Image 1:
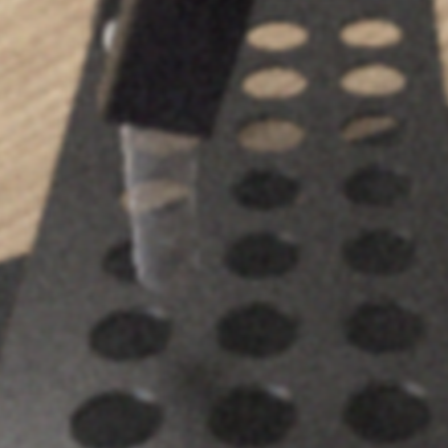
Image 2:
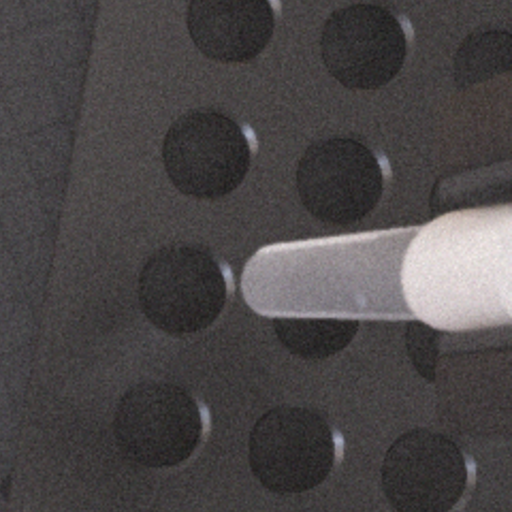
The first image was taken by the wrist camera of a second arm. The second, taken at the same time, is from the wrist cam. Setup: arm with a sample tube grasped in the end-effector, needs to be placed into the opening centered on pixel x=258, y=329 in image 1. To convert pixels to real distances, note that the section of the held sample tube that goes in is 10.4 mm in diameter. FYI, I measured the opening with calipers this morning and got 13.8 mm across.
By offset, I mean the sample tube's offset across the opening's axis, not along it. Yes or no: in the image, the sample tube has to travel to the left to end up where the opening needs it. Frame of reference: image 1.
No
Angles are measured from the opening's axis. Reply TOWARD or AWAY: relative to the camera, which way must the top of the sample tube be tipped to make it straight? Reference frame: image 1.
AWAY
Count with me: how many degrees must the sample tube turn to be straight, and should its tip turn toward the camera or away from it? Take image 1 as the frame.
10 degrees, toward the camera.
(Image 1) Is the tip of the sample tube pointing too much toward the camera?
No
